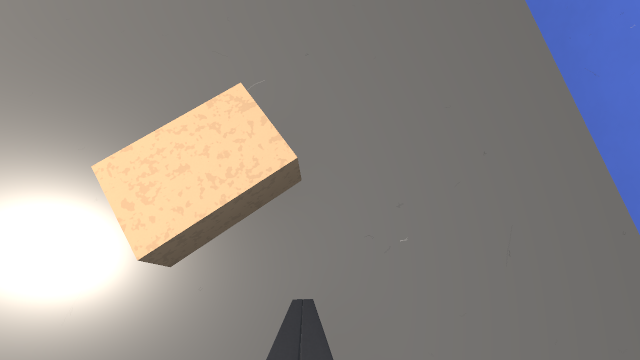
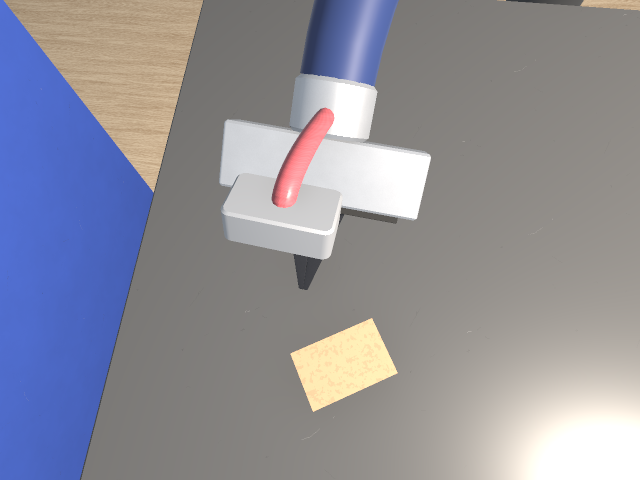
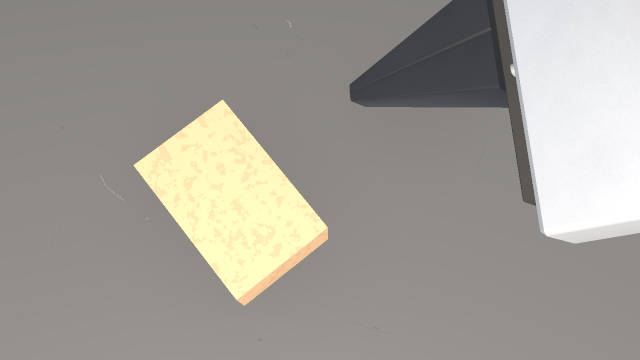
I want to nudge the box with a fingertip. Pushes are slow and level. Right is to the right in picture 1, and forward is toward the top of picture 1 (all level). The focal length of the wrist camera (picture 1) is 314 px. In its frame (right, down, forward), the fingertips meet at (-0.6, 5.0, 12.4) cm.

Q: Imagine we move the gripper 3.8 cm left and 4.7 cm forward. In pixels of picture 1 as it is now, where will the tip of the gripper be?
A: (220, 193)

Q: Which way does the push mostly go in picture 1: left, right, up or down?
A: up

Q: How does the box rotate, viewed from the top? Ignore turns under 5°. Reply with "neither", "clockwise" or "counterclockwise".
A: neither
